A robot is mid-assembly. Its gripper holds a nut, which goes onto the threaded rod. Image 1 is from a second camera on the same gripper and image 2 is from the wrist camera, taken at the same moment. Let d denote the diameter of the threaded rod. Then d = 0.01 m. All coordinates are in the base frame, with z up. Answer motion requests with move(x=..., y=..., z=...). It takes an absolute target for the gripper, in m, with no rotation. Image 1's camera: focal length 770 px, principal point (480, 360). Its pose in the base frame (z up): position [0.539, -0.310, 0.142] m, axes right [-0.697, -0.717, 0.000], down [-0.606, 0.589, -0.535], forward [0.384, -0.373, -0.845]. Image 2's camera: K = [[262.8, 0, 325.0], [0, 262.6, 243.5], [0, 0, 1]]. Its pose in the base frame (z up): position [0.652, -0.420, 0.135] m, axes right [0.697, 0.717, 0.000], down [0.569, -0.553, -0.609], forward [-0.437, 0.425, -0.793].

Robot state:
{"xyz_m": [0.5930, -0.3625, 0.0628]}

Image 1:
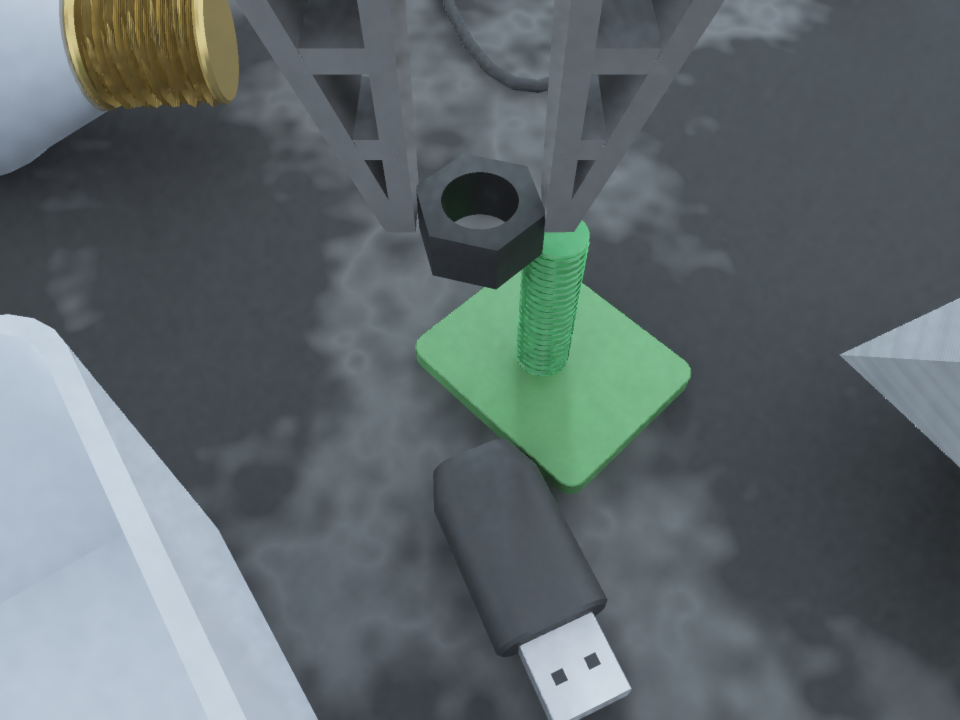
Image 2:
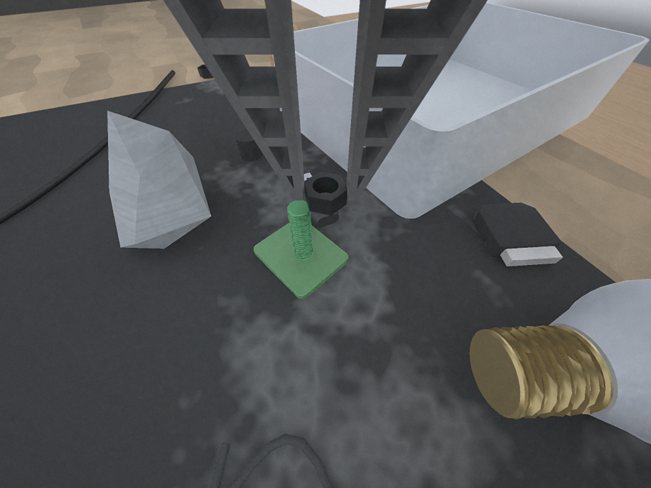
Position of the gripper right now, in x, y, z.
[0.5930, -0.3625, 0.0628]
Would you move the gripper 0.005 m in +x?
move(x=0.5980, y=-0.3625, z=0.0628)
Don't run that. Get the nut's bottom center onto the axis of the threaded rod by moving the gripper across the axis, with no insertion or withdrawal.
move(x=0.5870, y=-0.3726, z=0.0628)
